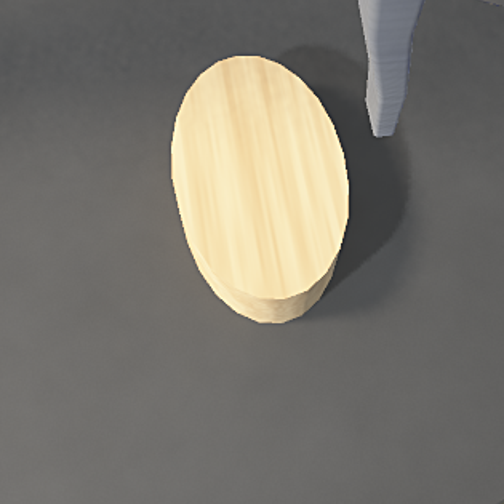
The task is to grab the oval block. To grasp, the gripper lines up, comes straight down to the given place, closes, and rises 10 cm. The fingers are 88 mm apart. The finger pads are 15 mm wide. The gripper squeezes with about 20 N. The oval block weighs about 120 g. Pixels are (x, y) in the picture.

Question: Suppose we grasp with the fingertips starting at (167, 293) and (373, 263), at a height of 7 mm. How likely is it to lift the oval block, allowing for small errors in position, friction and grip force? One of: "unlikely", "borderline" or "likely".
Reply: borderline
